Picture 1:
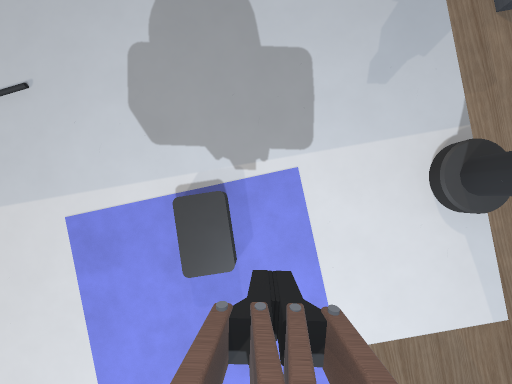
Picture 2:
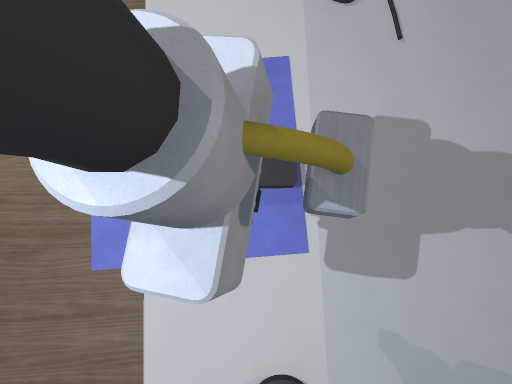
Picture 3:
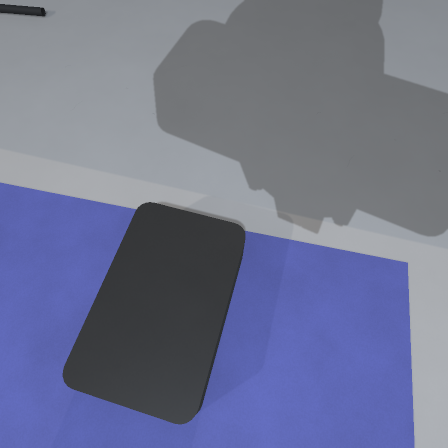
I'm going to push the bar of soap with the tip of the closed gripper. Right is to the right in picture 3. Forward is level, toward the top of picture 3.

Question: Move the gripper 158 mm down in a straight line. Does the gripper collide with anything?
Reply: No
